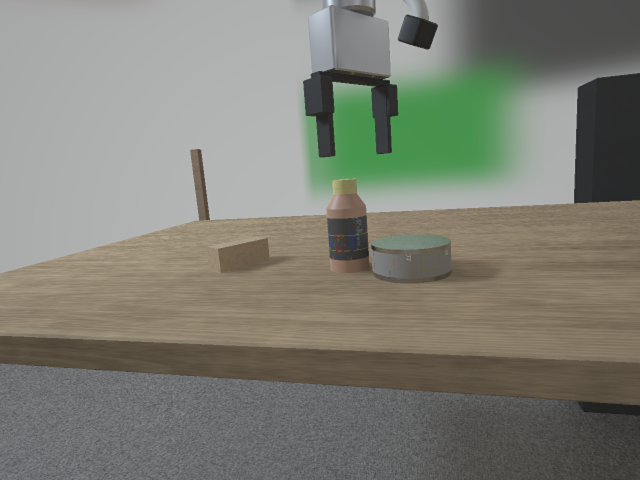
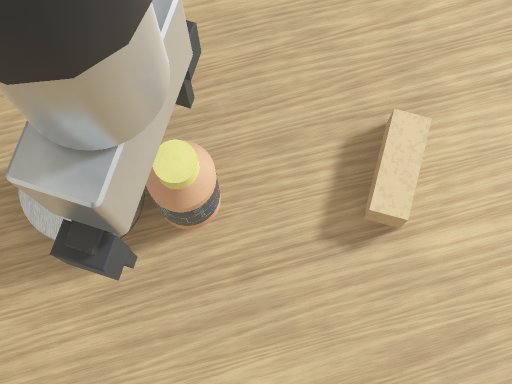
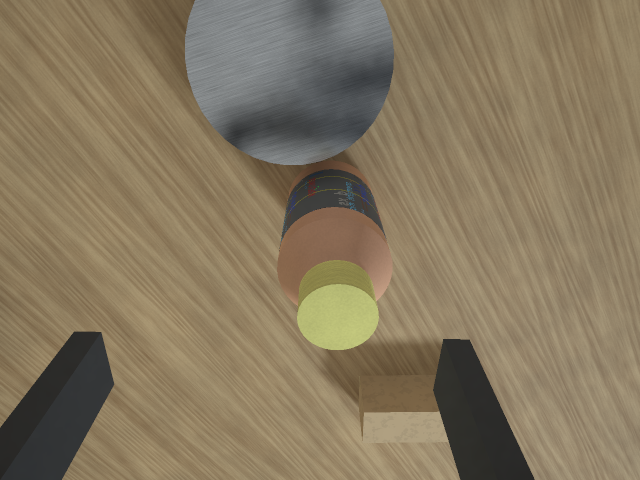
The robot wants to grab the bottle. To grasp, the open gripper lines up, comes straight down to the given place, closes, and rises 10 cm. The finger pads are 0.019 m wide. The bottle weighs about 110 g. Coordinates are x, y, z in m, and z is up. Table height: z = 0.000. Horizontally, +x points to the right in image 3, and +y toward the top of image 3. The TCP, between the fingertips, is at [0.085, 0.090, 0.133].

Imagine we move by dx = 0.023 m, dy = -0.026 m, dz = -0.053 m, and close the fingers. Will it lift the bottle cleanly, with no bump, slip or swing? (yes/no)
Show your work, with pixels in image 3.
Open fingertips: [231, 315] and [453, 319]
Their height above the table: 0.080 m
Way in: clear.
The fingers overlap it by 0.026 m from their tips.
They meet a corner or a slope.
That's too steep for friction to hold.
Answer: no

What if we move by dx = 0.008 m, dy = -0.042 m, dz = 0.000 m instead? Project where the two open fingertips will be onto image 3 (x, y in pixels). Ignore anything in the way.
[162, 456] and [445, 460]

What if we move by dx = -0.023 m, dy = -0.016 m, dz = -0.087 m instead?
[146, 254] and [341, 259]

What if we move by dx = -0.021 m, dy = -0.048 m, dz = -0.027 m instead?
[111, 403] and [350, 407]

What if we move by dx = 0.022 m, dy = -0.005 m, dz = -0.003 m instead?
[194, 364] and [508, 370]
